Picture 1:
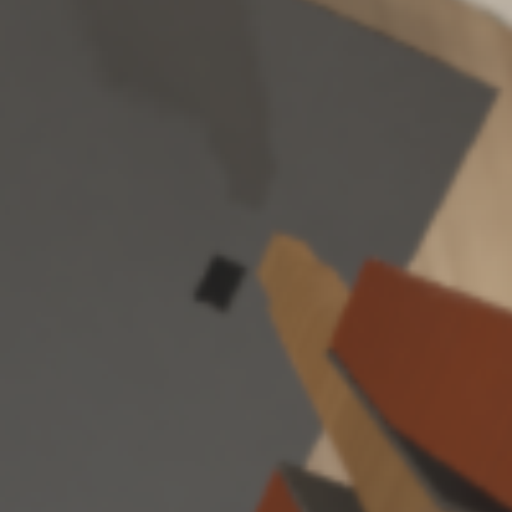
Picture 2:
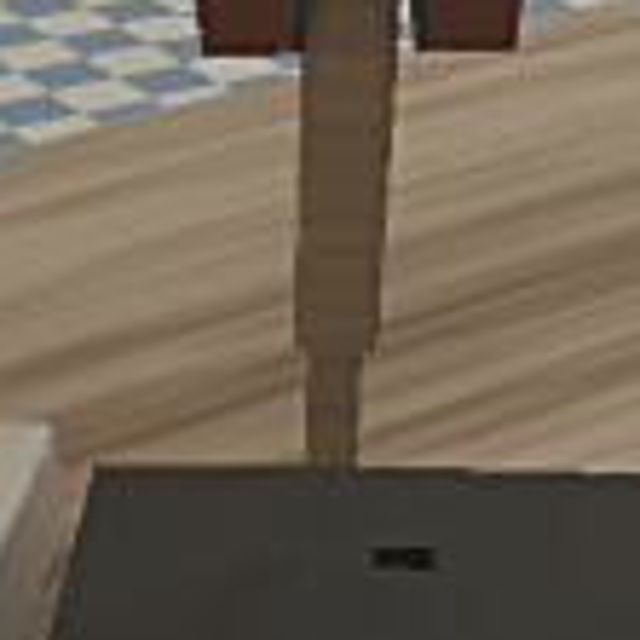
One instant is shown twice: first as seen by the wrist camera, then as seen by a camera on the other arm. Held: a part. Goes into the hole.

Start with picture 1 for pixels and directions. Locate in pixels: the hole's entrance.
(220, 283)
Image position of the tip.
(280, 257)
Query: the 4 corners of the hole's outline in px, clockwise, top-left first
(214, 254), (247, 268), (226, 312), (193, 297)
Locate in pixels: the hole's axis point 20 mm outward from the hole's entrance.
(253, 339)
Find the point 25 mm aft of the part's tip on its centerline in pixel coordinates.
(330, 341)
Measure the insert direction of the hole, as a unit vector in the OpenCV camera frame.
[0.02, -0.17, 0.99]
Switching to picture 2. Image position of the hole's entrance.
(404, 557)
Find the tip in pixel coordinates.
(330, 458)
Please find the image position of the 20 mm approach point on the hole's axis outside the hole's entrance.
(406, 379)
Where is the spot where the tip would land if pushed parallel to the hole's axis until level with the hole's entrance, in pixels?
(331, 547)
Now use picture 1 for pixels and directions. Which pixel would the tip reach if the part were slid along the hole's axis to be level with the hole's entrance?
(262, 233)
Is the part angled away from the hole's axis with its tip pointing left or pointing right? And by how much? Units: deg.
1° right
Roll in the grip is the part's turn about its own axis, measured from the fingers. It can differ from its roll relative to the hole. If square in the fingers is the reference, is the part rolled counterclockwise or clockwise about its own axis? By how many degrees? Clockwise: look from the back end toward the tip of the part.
Unclear from this view: probably between 24° clockwise and 4° counterclockwise. I'd look again from closer, or from another side.
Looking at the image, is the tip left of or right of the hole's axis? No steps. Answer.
right
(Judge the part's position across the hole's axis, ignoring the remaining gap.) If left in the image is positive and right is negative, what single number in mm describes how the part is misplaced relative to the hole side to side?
-4.6 mm
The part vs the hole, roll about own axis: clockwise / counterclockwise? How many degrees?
Can't tell exactly from this view: somewhere between 16° clockwise and 12° counterclockwise. A closer look or another angle would help.
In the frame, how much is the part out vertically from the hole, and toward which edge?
6.1 mm, toward the top edge
